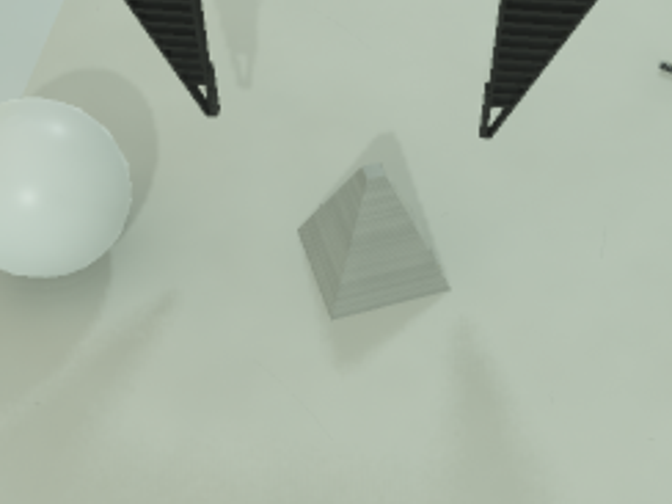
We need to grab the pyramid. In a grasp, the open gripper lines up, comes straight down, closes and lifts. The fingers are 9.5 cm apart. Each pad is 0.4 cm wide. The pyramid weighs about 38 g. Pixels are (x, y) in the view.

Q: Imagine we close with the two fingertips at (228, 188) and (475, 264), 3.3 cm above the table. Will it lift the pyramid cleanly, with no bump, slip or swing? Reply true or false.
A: false
